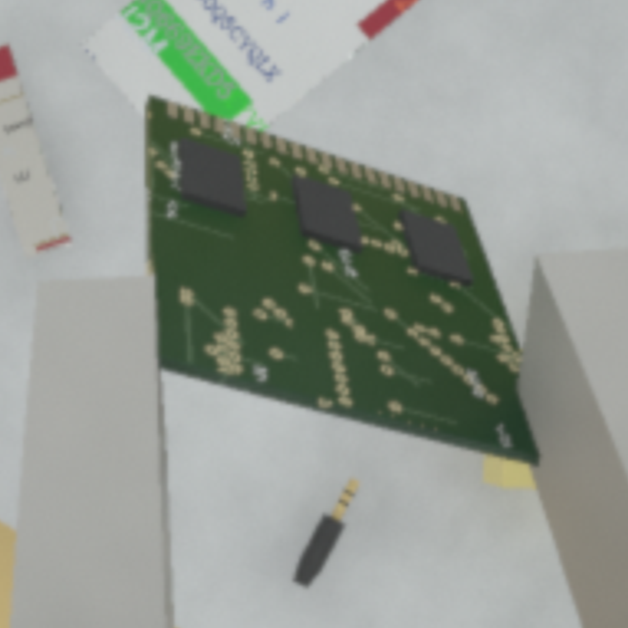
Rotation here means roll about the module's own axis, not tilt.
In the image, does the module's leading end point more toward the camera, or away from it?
away
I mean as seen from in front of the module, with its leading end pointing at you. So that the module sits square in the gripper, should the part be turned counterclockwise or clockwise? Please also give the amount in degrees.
clockwise, 24°
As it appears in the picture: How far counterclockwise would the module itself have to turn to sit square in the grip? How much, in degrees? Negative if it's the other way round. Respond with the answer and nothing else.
24
